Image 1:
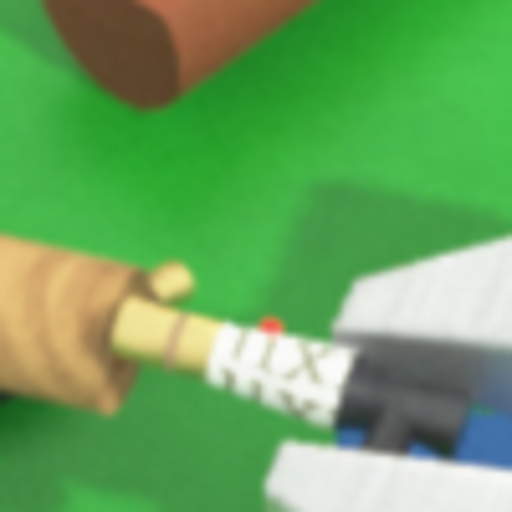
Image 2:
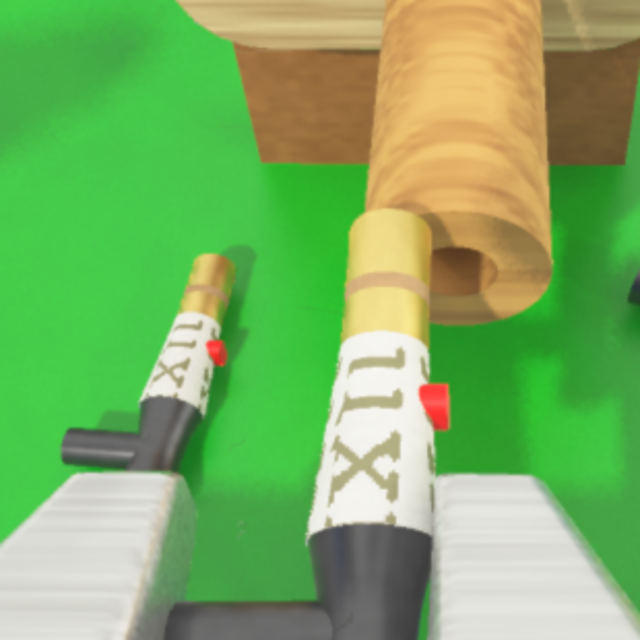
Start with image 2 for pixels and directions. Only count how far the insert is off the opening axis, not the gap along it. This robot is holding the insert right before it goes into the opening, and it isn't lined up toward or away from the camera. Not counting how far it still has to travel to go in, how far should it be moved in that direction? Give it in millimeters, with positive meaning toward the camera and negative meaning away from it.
-9 mm
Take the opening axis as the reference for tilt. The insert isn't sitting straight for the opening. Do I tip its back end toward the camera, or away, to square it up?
Toward
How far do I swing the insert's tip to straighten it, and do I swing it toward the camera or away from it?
5°, away from the camera
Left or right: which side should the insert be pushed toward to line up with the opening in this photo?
right
